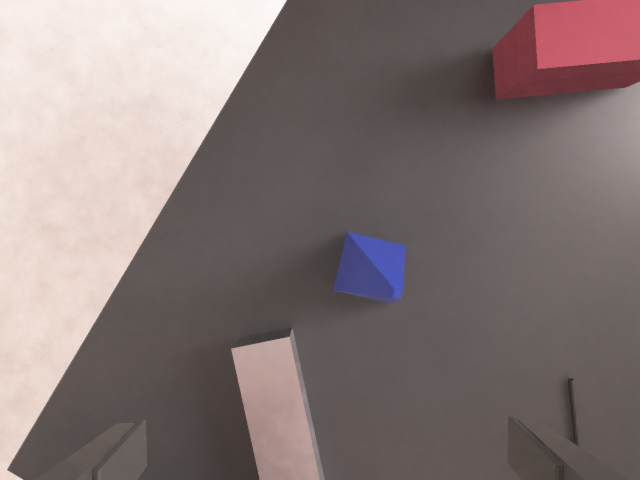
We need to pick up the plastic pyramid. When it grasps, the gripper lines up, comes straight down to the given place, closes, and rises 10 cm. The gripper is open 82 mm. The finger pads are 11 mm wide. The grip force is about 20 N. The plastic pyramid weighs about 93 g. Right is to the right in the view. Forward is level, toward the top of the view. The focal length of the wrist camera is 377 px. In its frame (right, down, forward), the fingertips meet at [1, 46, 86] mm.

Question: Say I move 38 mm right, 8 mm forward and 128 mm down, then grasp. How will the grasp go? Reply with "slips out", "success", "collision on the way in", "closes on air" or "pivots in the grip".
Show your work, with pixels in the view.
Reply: Open fingertips: [319, 298] and [464, 296]
Their height above the table: 95 mm
Way in: clear.
The fingers overlap it by 23 mm from their tips.
Width at the pads: 13 mm
Once gripped, the pads press on it about 15° from head-on.
Weight: about 93 g
Center of mass: [374, 272], 4 mm horizontally from the middle of where it's gripped
The pads can hold that.
Answer: success
